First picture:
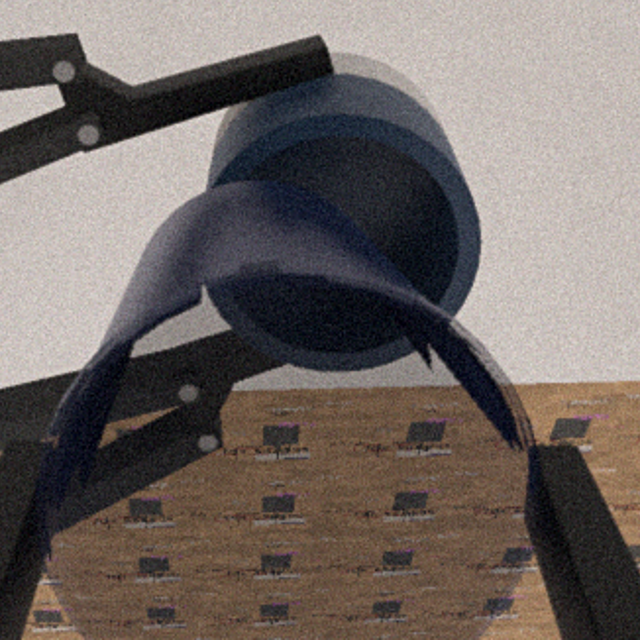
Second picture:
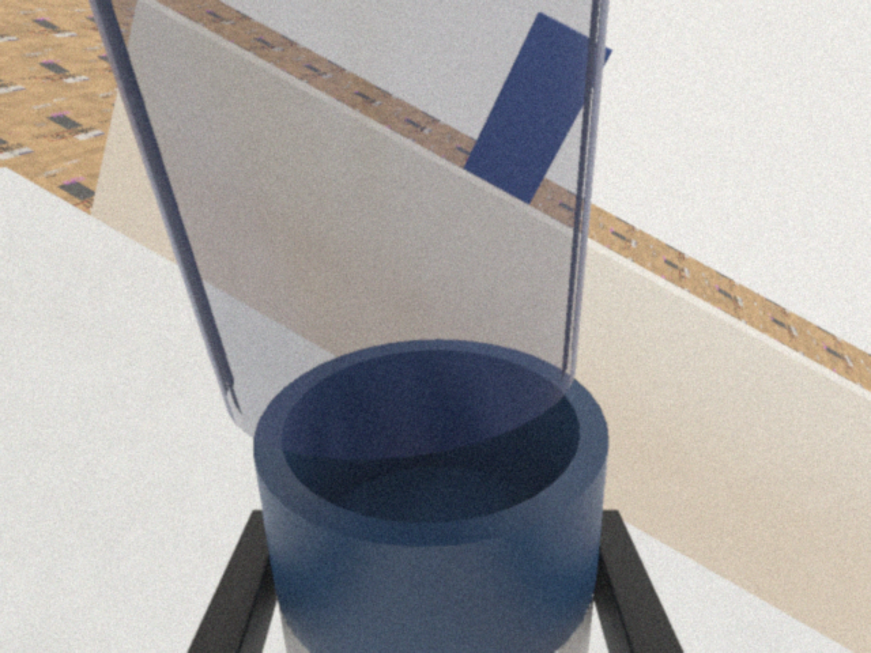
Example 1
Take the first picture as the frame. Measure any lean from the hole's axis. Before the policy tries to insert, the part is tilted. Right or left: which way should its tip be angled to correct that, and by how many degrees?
Right, 5 degrees
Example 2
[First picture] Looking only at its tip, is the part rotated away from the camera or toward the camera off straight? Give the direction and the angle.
Away from the camera, 5°
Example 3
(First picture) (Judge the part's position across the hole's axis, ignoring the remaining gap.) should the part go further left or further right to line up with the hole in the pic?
further right
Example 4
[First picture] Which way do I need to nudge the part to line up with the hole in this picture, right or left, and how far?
Right, 16.5 mm
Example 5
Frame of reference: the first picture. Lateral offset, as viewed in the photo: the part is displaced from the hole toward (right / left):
Left
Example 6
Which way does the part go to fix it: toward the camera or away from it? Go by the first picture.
Toward the camera, 1.0 mm.
